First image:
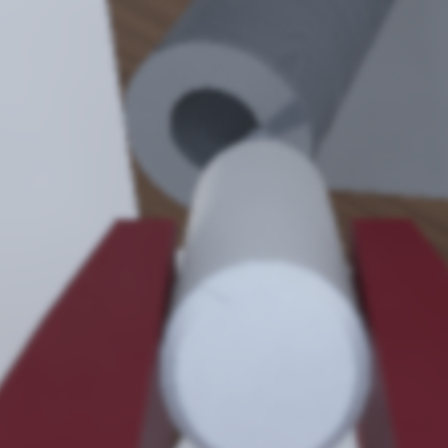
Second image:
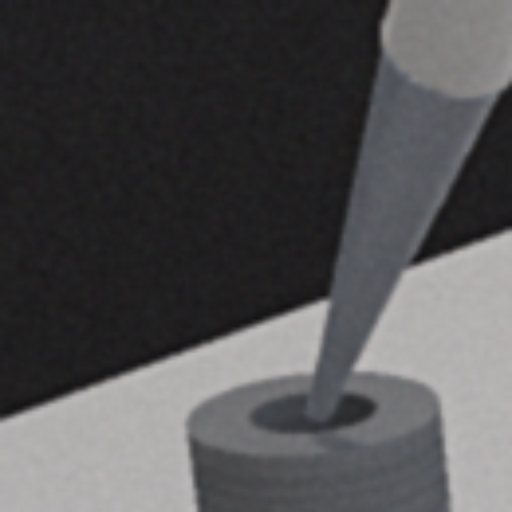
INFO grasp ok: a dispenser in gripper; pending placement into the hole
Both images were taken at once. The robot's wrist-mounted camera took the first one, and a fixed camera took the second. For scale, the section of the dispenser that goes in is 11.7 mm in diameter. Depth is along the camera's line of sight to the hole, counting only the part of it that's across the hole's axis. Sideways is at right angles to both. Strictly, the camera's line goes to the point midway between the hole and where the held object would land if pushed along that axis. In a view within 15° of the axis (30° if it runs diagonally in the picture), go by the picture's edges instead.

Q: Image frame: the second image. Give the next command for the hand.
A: Swing the dispenser's rear end 20.2° left and 21.7° away from the camera, pivoting on its tip. Move the dispenser 7 mm away from the camera. Then guide it straight in.
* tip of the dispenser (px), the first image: [259, 138]
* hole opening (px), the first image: [215, 132]
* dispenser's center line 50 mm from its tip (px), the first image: [261, 216]
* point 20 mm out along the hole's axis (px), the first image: [159, 218]
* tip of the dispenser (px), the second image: [317, 413]
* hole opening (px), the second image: [313, 412]
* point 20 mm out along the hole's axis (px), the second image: [291, 224]
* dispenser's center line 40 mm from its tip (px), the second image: [429, 102]
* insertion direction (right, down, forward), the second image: [0.04, 0.90, 0.44]
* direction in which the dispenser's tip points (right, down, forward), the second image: [-0.37, 0.67, 0.64]
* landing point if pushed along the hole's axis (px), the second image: [319, 434]
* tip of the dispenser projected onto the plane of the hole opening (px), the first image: [264, 129]
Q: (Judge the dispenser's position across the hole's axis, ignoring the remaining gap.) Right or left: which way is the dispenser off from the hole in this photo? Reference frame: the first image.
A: It's off to the right.
